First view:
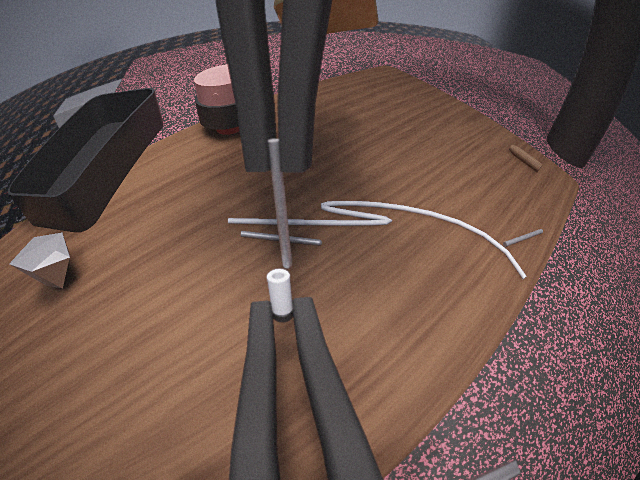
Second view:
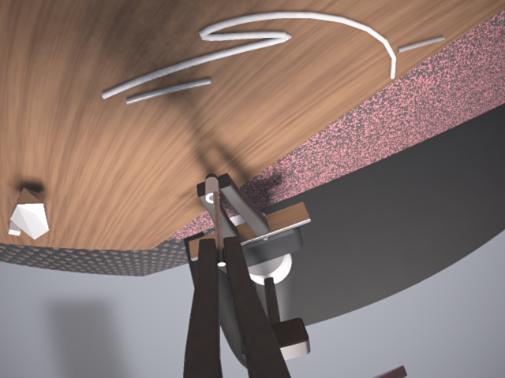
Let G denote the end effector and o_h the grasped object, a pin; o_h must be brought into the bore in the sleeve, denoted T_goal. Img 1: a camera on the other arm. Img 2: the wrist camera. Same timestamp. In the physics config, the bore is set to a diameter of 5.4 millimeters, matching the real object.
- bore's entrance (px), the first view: (278, 274)
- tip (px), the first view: (287, 267)
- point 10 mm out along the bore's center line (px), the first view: (275, 254)
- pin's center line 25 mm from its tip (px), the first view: (281, 216)
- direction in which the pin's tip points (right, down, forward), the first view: [0.04, 0.84, 0.54]
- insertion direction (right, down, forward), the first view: [0.02, 0.88, 0.47]
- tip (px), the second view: (215, 191)
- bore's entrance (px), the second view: (212, 198)
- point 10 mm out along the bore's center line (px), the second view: (213, 208)
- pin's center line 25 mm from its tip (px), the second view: (217, 221)
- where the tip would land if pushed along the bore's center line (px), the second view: (215, 191)
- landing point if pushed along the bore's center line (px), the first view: (287, 267)
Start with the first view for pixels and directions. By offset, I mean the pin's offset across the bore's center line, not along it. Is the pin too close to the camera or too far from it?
Too far
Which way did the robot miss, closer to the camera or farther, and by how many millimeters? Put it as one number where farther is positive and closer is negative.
+4.7 mm
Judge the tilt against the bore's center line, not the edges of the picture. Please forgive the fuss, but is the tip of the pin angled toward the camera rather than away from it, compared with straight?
No
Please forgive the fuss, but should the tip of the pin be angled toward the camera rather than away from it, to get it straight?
Yes
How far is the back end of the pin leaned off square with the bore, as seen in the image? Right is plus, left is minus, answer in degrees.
-2°
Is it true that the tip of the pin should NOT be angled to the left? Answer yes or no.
no
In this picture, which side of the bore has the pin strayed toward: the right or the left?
It has strayed toward the right.
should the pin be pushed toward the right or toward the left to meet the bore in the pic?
toward the left
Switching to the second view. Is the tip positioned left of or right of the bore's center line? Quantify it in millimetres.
2.4 mm right
